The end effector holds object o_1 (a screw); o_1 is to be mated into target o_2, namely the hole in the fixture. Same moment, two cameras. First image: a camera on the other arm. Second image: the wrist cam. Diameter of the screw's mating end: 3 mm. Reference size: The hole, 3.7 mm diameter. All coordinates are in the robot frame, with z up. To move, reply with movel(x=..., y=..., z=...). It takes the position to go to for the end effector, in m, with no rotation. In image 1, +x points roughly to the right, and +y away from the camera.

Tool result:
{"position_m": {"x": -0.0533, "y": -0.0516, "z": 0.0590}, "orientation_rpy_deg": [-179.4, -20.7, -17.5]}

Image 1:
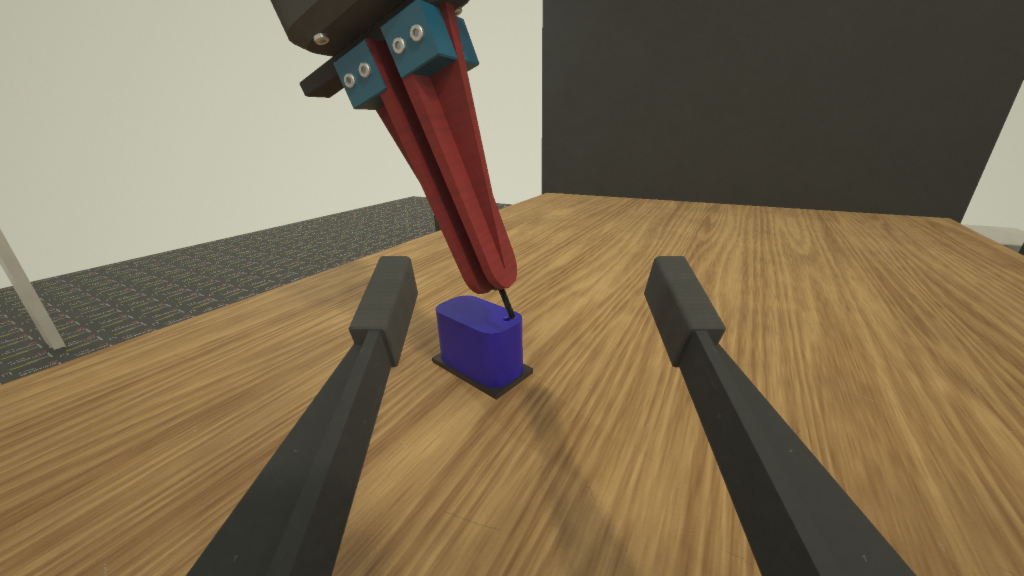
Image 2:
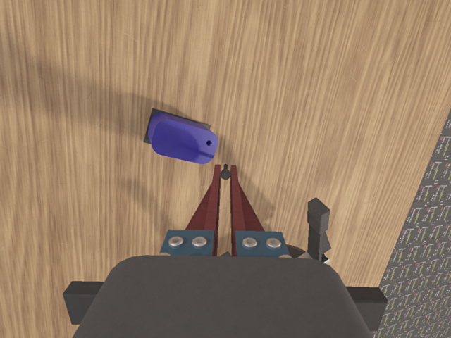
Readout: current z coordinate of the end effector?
0.0590

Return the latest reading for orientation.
[-179.4, -20.7, -17.5]

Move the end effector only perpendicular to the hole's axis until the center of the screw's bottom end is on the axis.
movel(x=-0.0581, y=-0.0335, z=0.0590)
